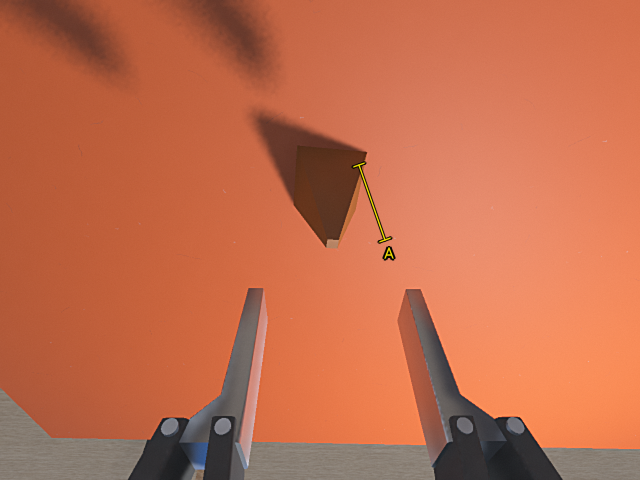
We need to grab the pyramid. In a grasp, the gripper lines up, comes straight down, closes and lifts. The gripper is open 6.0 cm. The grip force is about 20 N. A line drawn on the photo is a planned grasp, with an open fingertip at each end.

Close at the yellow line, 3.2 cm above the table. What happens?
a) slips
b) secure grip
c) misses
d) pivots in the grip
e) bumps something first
a

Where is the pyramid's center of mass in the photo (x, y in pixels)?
[329, 195]
